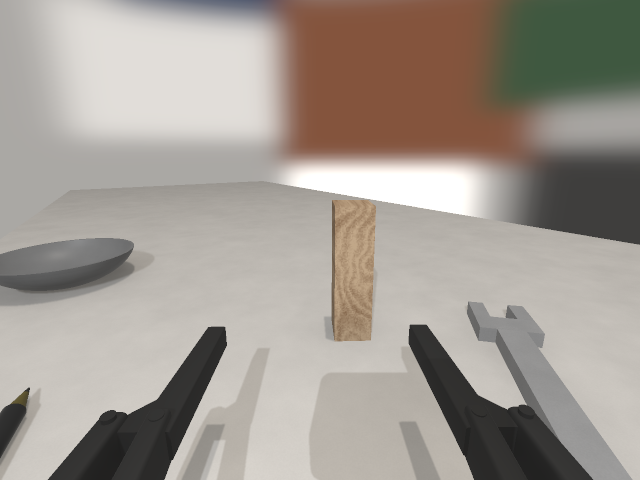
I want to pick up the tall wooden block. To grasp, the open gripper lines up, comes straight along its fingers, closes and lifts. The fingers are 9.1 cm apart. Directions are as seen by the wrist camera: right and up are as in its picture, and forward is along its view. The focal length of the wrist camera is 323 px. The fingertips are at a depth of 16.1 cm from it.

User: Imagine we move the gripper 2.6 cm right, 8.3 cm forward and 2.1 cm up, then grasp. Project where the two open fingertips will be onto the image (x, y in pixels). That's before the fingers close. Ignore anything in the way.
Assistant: (292, 276) and (412, 275)

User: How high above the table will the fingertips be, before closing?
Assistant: 5.1 cm

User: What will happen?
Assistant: It's held firmly, and lifts cleanly.
